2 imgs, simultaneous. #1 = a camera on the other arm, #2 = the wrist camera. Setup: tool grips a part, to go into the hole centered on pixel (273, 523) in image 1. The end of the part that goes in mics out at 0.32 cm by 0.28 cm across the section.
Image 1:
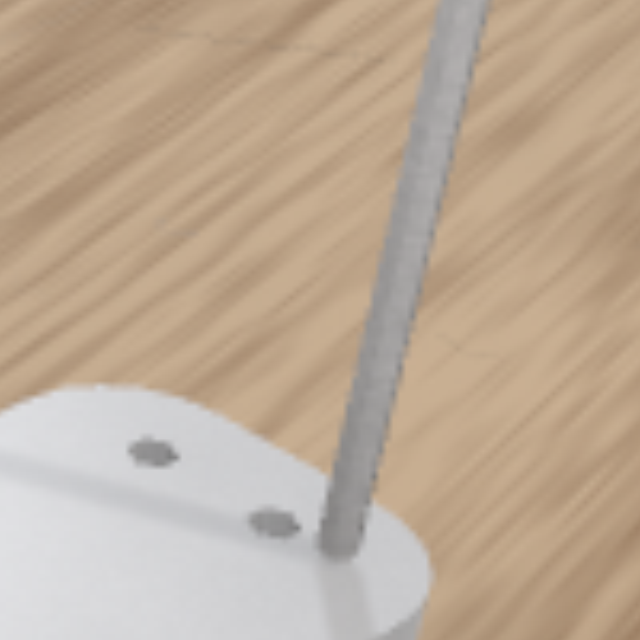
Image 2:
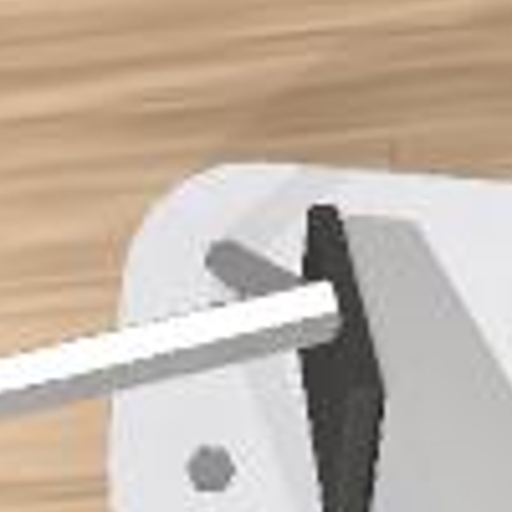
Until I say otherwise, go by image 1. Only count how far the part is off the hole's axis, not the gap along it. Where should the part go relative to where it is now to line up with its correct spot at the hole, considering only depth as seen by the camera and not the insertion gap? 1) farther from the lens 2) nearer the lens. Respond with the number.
1

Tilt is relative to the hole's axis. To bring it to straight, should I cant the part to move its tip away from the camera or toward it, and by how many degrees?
Tip toward the camera, 3°

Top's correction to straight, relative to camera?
3° away from the camera.

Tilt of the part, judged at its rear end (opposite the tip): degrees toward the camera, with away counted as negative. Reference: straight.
3°

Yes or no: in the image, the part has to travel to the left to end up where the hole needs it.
Yes

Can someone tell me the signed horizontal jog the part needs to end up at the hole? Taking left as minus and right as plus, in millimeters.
-5 mm
